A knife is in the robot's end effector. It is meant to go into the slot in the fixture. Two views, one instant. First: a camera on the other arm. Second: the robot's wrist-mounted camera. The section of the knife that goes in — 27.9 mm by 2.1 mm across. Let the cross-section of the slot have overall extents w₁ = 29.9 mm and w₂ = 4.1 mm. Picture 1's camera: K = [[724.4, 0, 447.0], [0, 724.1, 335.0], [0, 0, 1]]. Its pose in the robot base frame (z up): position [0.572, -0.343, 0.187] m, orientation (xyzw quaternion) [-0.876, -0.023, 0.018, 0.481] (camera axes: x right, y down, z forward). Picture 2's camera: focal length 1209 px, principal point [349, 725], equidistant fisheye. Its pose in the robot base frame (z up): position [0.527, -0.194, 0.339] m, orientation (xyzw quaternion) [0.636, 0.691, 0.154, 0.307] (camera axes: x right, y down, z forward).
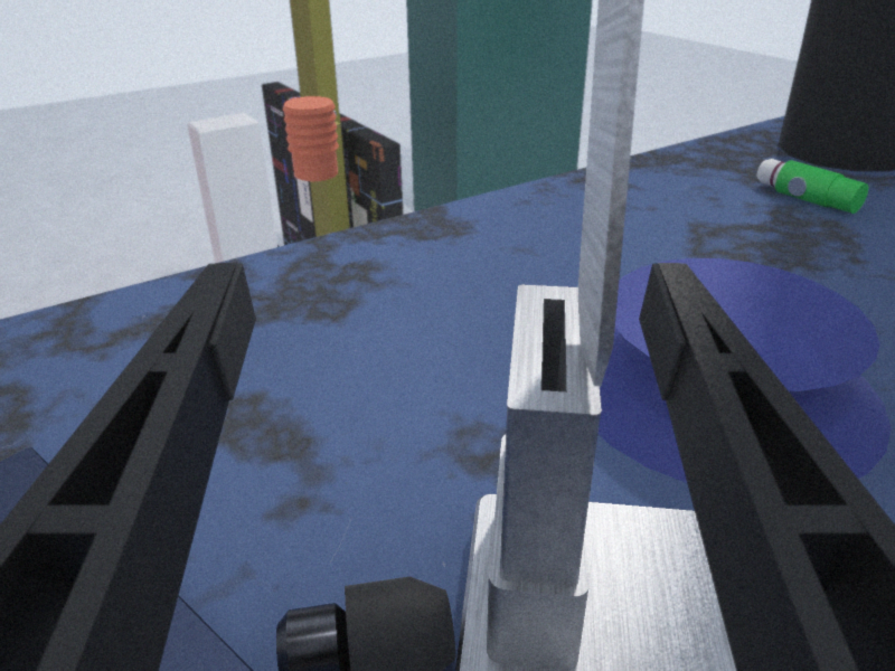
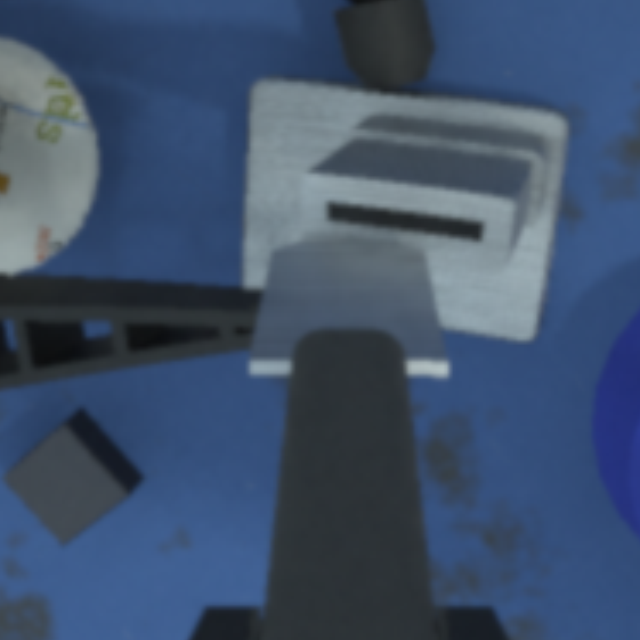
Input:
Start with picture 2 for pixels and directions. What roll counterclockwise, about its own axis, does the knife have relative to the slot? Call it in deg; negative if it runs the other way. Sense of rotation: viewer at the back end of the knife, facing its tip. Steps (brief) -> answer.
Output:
Across its tip, its midline runs from [297, 244] to [398, 245]
Matched to the slot, that would run from [297, 241] to [398, 248]
So it's rolled about 3° counterclockwise
So: +3
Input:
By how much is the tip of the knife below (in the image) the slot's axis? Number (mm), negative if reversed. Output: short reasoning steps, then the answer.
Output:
Tip at [348, 244], slot at [404, 220]
Gap along the axis ≈ 2.3 mm
Pushed straight in, it lands at [351, 241]
Its miss has a component of 24.2 px down in the image
Scale that way ≈ 4.97 px/mm
Offset = 24.2 / 4.97 = 4.9 mm
So: +4.9
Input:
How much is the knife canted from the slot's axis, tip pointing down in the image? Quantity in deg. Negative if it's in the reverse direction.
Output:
0
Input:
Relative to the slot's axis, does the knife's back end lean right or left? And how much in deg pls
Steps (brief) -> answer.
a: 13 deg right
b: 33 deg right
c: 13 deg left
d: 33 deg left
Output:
Tip at [348, 244]
50 mm back along its center line: [348, 332]
If it were straight, that would be at [273, 328]
The difference has a component of 73.3 px right
At about 6.39 px/mm, that's 73.3 / 6.39 = 11.5 mm
Its back end leans asin(11.5 / 50) = 13° that way, so its tip points left
So: a
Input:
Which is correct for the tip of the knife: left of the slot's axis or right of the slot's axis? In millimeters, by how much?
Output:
10.2 mm left
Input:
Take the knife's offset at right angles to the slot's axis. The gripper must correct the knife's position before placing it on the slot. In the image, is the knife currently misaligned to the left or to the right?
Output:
To the left
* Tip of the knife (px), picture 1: [589, 363]
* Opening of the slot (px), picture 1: [554, 340]
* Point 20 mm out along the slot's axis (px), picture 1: [562, 236]
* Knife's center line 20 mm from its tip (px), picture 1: [599, 241]
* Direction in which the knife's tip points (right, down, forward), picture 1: [-0.01, 0.94, 0.33]
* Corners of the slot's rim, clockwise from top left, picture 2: [327, 200], [484, 221], [482, 242], [326, 221]
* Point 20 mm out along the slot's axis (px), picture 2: [382, 247]
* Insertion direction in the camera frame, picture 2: [0.23, -0.60, 0.76]
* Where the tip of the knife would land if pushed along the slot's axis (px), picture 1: [588, 375]
